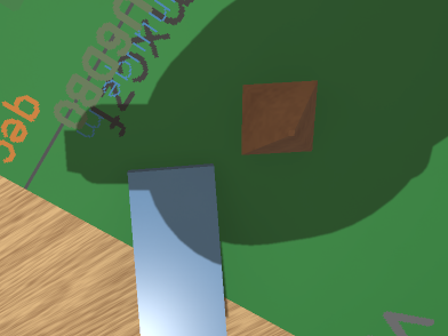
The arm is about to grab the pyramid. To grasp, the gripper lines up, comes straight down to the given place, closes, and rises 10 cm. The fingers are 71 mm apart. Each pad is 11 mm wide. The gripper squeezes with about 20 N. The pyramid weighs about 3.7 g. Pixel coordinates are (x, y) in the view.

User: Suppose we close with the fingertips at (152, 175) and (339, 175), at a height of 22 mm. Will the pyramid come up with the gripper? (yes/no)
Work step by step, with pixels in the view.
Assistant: Way in: clear.
Between the pads: nothing. They close 15 mm short of it.
Answer: no
